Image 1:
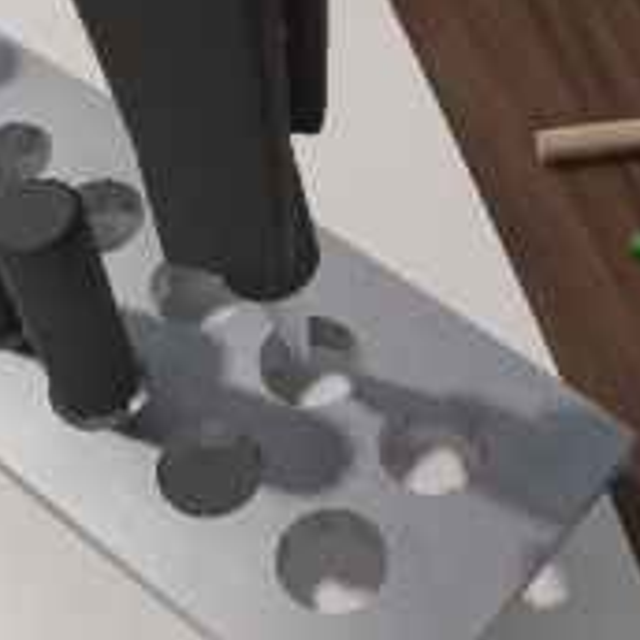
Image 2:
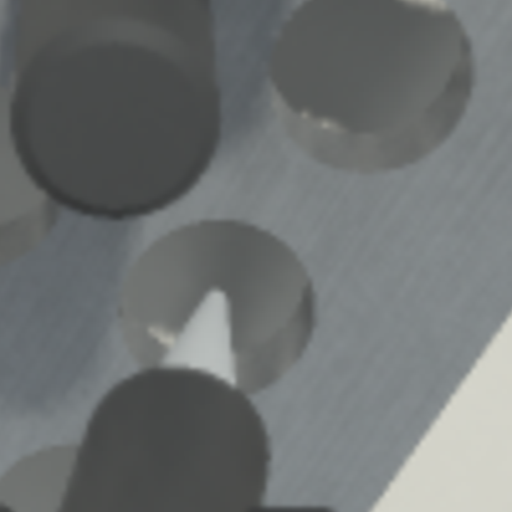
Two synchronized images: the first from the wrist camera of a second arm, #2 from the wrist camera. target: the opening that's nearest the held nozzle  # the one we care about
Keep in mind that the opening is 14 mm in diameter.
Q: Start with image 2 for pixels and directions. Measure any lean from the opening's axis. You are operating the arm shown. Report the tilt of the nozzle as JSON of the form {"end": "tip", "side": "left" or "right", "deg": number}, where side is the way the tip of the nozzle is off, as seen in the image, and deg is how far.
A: {"end": "tip", "side": "right", "deg": 6}

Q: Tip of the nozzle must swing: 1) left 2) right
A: 1

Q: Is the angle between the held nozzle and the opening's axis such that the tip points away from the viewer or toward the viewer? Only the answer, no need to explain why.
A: Away

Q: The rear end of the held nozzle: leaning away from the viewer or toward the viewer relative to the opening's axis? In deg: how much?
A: 4° toward

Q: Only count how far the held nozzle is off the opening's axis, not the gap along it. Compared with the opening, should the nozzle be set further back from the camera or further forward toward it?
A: Further back
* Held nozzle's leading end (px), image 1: [303, 359]
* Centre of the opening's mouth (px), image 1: [310, 360]
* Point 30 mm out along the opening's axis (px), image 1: [297, 224]
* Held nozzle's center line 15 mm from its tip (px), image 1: [286, 308]
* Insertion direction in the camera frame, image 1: [0.00, 0.39, 0.92]
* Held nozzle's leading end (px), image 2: [215, 300]
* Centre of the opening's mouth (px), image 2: [217, 311]
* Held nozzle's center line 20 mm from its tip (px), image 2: [188, 405]
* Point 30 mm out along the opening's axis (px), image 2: [233, 509]
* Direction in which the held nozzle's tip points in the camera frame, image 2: [0.11, -0.42, 0.90]
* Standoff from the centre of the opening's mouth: 0 mm
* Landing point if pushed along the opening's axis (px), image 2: [215, 299]
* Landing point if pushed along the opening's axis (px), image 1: [303, 360]
